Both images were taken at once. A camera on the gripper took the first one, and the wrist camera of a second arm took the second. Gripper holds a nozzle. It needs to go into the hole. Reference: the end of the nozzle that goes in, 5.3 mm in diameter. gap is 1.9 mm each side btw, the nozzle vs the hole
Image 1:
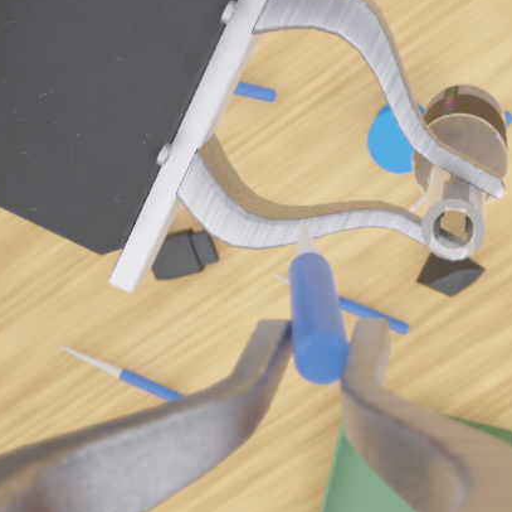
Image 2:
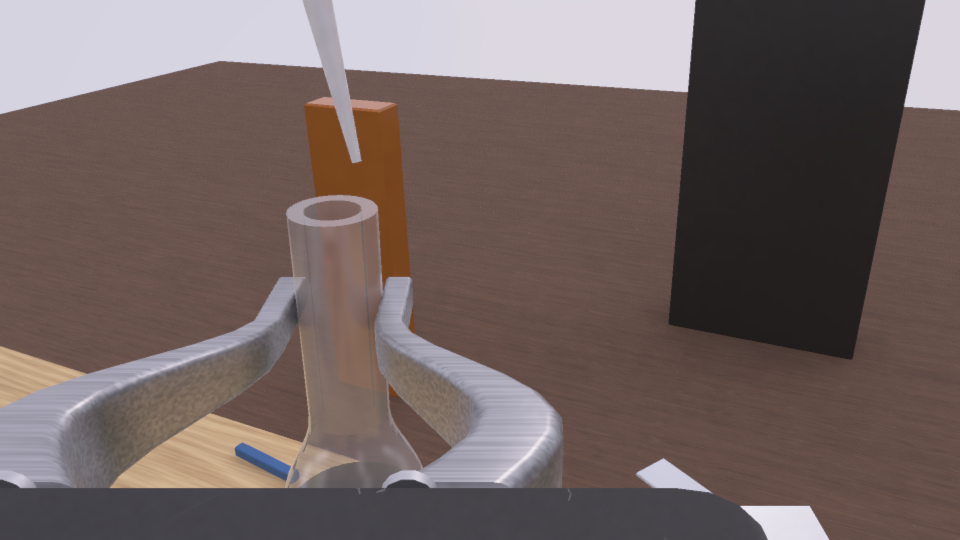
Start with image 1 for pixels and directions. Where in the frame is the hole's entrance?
x=453, y=229
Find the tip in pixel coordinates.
x=302, y=224
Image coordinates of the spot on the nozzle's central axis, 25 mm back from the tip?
x=307, y=254
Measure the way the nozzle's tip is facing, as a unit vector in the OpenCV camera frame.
[-0.23, -0.28, 0.93]
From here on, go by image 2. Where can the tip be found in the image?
x=356, y=161
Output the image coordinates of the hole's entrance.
x=332, y=210
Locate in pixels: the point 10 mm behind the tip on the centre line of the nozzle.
x=334, y=71
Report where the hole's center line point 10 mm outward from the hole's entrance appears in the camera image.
x=327, y=147
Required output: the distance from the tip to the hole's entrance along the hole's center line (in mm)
16.5
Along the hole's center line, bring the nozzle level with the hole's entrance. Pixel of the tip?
x=365, y=293
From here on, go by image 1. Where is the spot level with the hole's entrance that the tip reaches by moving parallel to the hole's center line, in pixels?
x=316, y=200
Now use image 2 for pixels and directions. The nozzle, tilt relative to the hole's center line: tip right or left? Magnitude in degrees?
9° right
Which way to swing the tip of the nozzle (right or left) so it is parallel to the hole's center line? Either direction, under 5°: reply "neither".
left
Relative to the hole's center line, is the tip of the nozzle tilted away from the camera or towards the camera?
towards
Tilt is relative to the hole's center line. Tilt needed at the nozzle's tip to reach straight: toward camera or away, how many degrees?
Away, 10°
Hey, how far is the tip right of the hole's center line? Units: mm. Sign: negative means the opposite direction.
3.6
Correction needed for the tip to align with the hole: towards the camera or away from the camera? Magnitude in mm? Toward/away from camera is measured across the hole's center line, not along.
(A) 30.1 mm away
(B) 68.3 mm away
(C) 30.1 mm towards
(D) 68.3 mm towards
A
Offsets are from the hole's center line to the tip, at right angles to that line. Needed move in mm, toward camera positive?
-30.1 mm
